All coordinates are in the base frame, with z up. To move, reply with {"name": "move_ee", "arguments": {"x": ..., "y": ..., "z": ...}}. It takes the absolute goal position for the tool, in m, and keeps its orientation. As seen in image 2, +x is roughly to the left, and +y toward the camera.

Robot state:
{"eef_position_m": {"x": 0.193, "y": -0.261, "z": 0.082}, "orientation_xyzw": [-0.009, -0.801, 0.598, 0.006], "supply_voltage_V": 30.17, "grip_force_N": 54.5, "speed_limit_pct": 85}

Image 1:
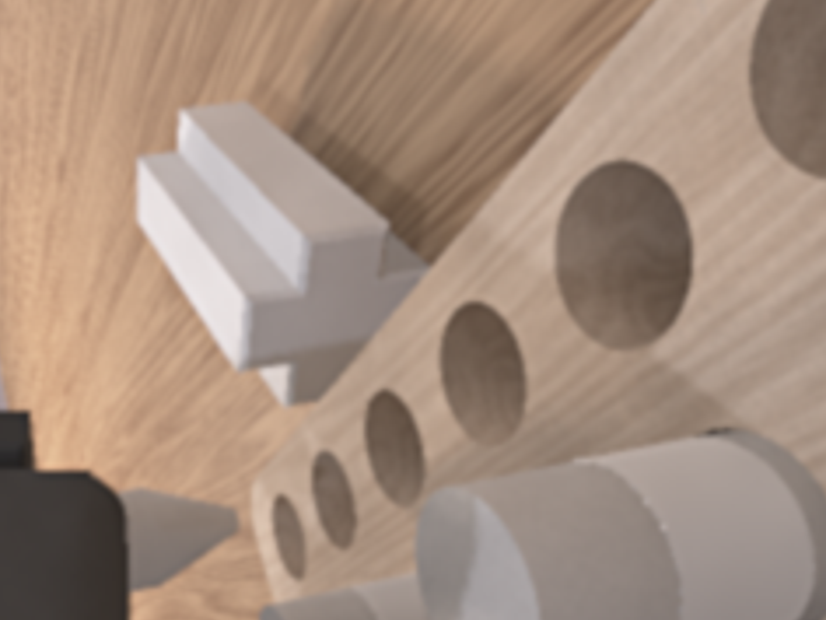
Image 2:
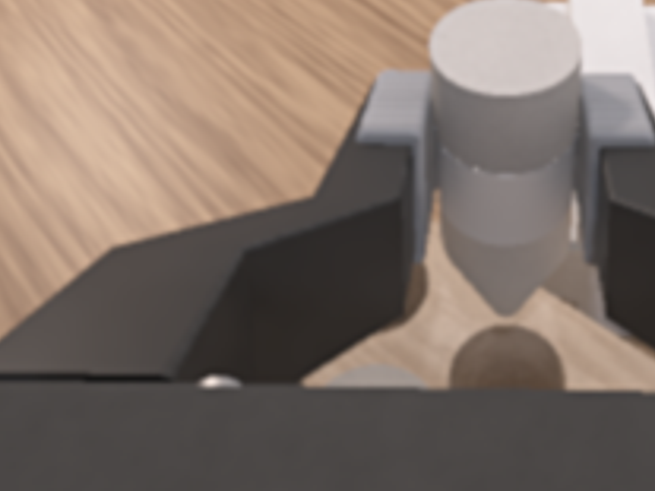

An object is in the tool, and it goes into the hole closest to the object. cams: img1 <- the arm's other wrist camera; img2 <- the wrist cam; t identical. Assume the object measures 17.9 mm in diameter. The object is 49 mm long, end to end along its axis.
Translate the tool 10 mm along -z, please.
{"name": "move_ee", "arguments": {"x": 0.193, "y": -0.261, "z": 0.072}}

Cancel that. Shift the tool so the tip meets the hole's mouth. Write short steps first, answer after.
Now at {"x": 0.193, "y": -0.261, "z": 0.082}
Move by {"x": 0.000, "y": 0.000, "z": -0.019}
x: 0.193 + 0.000 = 0.193
y: -0.261 + 0.000 = -0.261
z: 0.082 - 0.019 = 0.063
=> {"name": "move_ee", "arguments": {"x": 0.193, "y": -0.261, "z": 0.063}}
